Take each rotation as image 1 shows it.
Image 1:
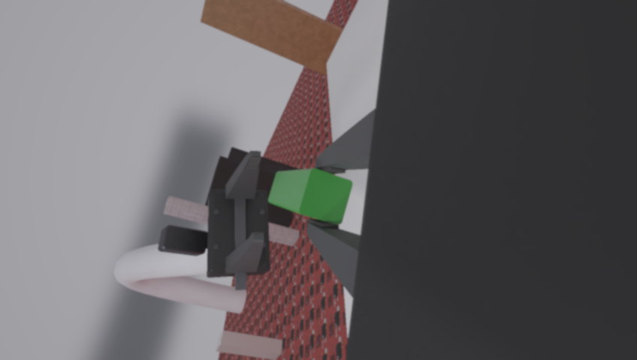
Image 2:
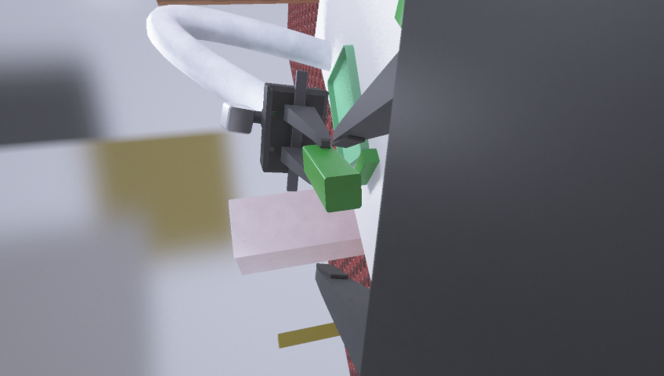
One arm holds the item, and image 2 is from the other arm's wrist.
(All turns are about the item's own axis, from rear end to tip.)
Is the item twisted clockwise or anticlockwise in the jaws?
clockwise
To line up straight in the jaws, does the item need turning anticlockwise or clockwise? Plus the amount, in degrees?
anticlockwise, 9 degrees
